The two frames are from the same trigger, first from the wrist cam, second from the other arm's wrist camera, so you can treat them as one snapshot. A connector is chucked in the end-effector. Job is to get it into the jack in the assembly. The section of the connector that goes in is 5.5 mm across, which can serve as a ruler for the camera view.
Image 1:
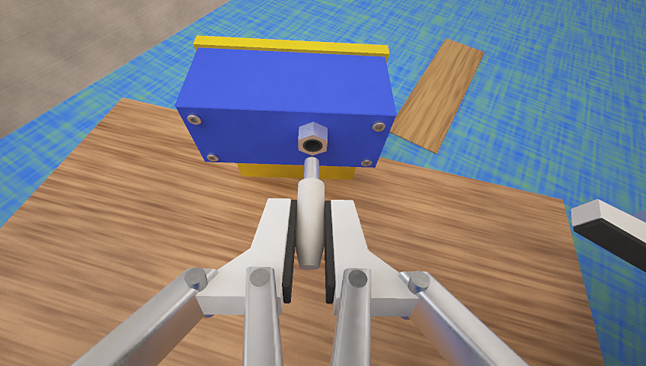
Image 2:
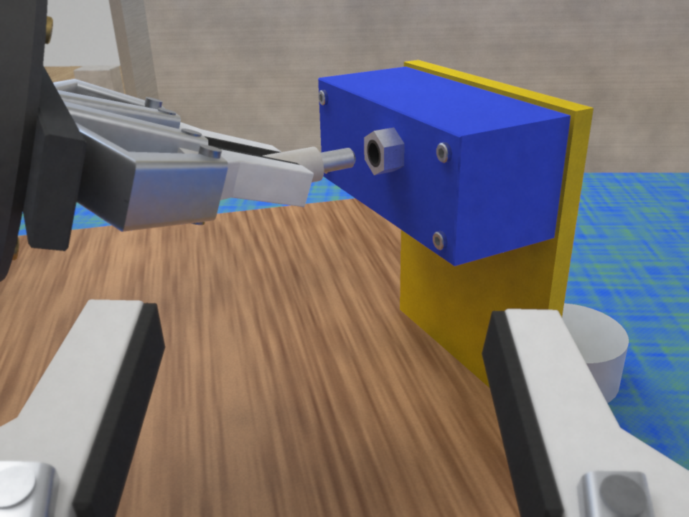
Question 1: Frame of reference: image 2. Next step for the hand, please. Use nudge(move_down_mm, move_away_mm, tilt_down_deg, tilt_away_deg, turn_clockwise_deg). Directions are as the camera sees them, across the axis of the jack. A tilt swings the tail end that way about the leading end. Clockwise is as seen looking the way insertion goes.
nudge(0.1, -0.2, 0, 0, 0)
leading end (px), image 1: (311, 159)
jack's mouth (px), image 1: (312, 145)
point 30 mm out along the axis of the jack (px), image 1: (311, 216)
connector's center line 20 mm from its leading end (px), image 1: (310, 207)
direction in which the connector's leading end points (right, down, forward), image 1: [0.01, -0.85, 0.52]
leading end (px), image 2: (352, 157)
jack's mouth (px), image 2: (373, 153)
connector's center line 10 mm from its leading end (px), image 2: (319, 163)
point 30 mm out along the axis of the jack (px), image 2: (274, 172)
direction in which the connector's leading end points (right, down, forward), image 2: [0.89, -0.23, 0.40]
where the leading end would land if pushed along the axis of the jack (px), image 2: (373, 153)
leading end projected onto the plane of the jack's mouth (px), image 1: (312, 145)
